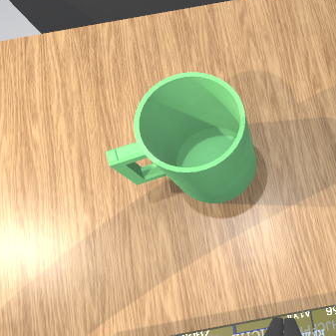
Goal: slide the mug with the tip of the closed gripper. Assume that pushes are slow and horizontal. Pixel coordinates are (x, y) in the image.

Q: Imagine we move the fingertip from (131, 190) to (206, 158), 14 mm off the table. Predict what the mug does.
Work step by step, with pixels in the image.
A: In the image, it goes mostly right.
The center of mass is at (199, 150). Projected to the push's height, it's at (205, 159).
The push's line passes through the center of mass.
Pushing right, through the center of mass, slides it with almost no turn.
Answer: It slides along with almost no turn.
